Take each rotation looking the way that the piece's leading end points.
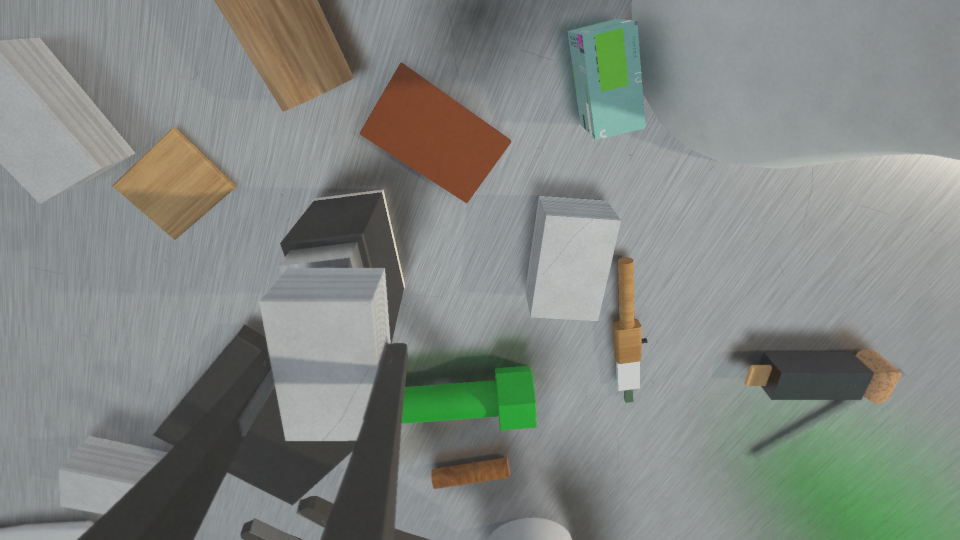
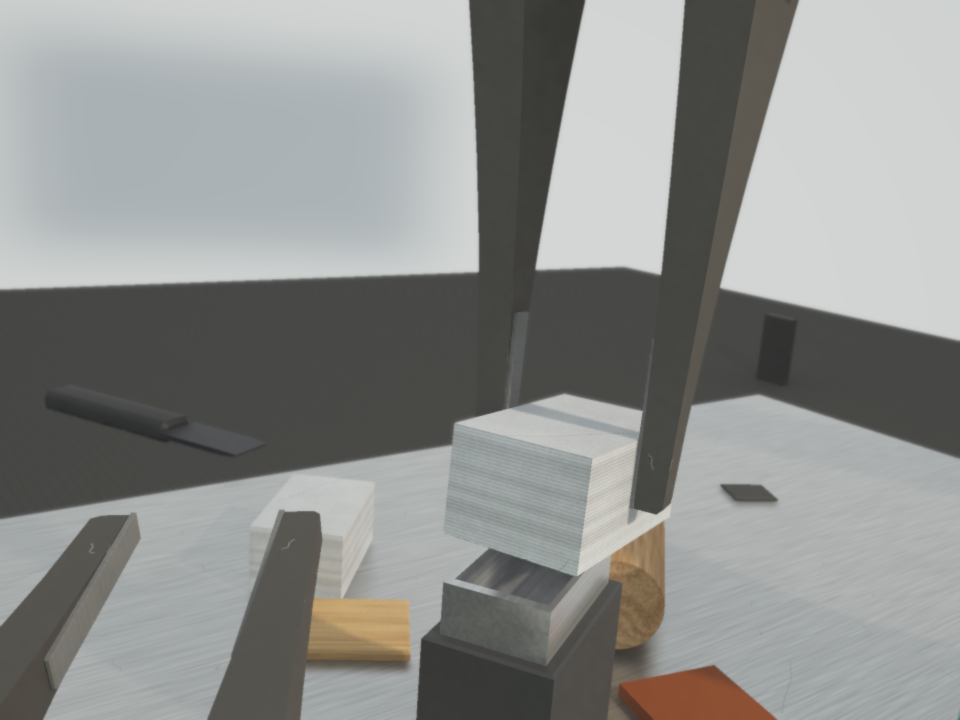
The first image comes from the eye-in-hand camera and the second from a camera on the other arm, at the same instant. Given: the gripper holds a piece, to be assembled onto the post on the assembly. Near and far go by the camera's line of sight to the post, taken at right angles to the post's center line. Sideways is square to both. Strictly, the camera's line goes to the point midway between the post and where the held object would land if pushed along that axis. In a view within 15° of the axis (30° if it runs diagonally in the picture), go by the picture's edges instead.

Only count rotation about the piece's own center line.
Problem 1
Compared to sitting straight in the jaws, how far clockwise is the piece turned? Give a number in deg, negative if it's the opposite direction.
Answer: +1
